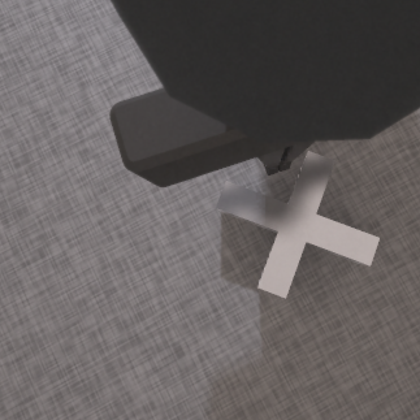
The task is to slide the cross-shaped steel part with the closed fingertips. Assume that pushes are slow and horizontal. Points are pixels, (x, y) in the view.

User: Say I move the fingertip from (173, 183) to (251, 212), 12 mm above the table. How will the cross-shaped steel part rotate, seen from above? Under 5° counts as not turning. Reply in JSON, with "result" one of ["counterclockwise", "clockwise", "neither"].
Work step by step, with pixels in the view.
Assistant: In the view, it goes mostly right.
The center of mass is at (295, 224).
The push's line passes through the center of mass.
Pushing right, through the center of mass, slides it with almost no turn.
Answer: {"result": "neither"}
